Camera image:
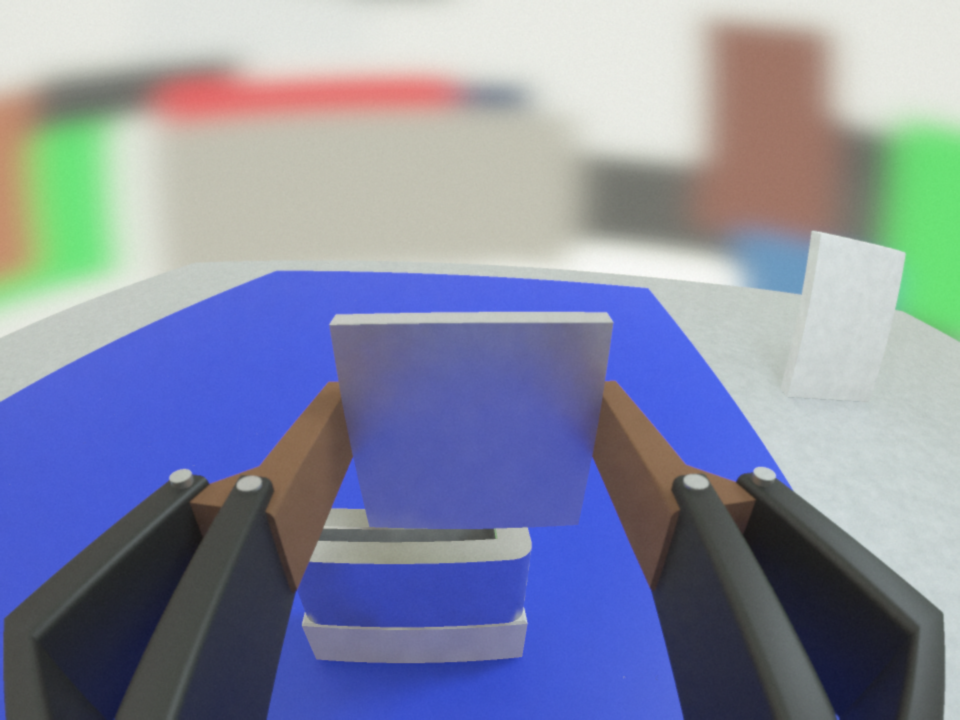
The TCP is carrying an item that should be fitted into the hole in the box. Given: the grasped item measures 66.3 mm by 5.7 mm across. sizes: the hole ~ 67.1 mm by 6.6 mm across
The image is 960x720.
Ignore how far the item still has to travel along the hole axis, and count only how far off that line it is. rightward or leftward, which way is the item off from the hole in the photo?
rightward
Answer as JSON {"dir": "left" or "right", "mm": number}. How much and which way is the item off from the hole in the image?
{"dir": "right", "mm": 25.1}
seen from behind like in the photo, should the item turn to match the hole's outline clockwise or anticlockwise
anticlockwise
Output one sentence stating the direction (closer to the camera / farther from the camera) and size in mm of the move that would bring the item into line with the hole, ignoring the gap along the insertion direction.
Move it 9.2 mm farther from the camera.
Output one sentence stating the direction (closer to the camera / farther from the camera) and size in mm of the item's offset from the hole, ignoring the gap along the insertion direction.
The item is 9.2 mm closer to the camera.
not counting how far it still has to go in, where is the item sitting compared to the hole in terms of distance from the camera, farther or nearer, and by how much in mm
nearer, 9.2 mm
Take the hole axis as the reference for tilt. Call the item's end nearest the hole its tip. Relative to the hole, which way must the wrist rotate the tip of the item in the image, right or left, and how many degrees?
Left, 2 degrees
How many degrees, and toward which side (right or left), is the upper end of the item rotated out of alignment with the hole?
2° to the left
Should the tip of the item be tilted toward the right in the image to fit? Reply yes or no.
no
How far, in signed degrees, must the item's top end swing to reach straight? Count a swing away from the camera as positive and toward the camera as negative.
+7°
